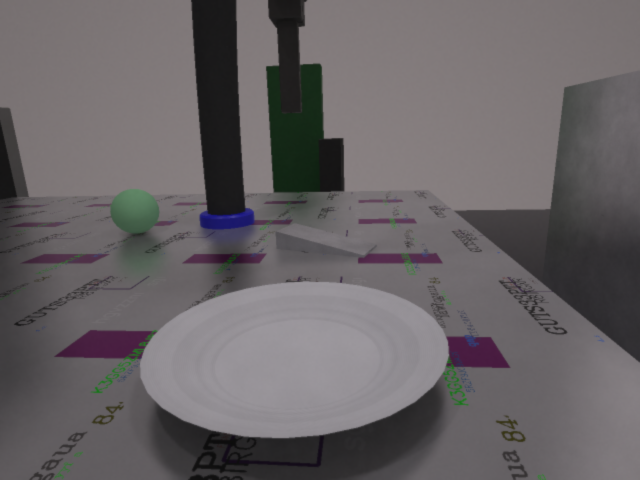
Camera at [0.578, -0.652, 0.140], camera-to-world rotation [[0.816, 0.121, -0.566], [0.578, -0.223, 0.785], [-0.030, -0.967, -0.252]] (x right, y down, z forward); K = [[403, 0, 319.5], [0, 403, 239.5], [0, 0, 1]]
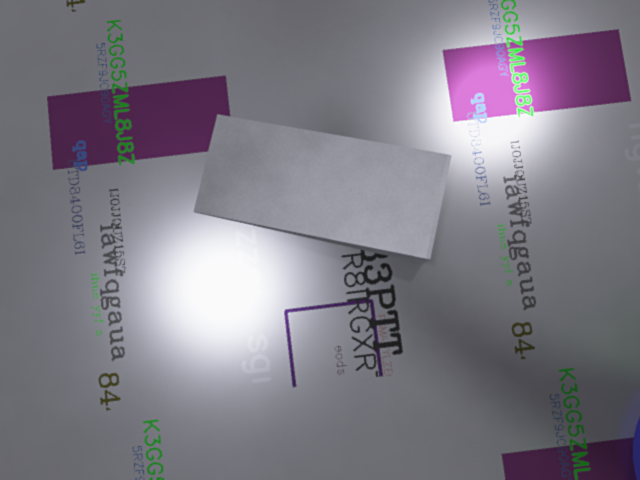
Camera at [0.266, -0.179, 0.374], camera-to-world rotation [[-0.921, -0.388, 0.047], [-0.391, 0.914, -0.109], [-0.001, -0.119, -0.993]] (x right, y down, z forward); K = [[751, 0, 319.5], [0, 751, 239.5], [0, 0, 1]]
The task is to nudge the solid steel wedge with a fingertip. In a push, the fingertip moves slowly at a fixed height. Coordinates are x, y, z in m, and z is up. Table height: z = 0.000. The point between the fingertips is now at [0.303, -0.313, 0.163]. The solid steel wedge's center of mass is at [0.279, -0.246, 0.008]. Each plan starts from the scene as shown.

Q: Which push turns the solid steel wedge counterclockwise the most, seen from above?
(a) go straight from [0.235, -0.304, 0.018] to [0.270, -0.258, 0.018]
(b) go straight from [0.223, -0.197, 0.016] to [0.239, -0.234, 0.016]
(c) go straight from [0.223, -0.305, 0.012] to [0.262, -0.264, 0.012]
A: (b)

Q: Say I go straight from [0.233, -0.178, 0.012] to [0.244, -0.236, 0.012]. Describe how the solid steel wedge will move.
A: It slides, and turns counterclockwise by about 15° (seen from above).

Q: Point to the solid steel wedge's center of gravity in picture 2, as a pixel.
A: [349, 192]

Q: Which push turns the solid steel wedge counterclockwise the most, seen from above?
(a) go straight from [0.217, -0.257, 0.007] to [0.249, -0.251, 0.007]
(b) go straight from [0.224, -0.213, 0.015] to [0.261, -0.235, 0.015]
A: (b)

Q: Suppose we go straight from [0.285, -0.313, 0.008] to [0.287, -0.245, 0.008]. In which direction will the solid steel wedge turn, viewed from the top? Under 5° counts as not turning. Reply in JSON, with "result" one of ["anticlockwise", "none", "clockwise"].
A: {"result": "anticlockwise"}

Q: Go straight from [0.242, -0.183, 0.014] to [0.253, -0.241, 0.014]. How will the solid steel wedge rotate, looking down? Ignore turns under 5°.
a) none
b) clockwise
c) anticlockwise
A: c

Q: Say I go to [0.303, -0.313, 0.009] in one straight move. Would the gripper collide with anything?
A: No.

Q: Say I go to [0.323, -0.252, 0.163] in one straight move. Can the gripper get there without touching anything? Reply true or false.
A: true

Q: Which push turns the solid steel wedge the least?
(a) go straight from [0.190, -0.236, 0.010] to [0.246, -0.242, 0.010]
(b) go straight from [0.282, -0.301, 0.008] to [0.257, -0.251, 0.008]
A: (a)
